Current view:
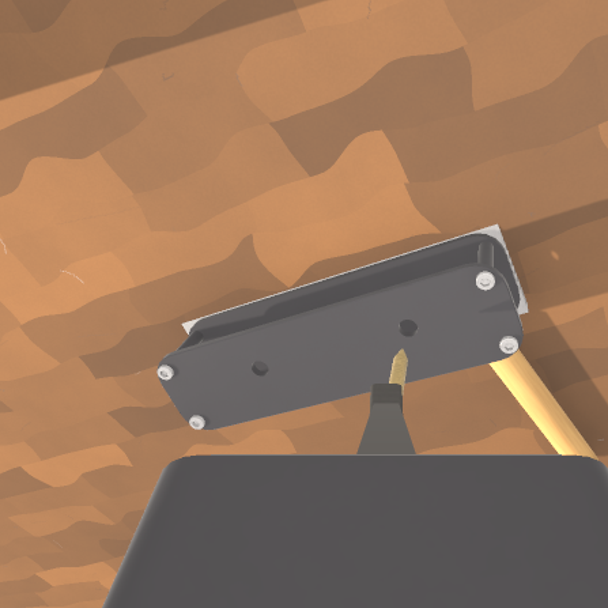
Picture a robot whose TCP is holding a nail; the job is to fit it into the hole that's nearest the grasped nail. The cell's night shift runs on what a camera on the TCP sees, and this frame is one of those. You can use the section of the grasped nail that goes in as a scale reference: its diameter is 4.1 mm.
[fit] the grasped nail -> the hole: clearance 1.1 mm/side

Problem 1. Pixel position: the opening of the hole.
(408, 328)
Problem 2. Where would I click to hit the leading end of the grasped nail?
(402, 349)
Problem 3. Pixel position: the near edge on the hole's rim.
(410, 320)
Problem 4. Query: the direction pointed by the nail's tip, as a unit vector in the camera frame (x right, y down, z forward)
[0.11, -0.39, 0.92]
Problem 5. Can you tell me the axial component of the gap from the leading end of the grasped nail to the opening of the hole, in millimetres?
13.6 mm
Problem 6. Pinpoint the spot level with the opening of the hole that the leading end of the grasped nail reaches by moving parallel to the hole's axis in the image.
(408, 326)
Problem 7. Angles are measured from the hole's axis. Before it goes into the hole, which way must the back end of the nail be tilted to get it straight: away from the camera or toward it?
The back end must be tilted 3° away from the camera.
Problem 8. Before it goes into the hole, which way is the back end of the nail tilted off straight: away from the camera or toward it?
The back end is tilted 3° toward the camera.
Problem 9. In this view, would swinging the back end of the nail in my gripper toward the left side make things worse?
No
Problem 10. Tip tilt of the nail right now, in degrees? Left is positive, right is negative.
+3°
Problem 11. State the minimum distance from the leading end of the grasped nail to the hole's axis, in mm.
0.8 mm
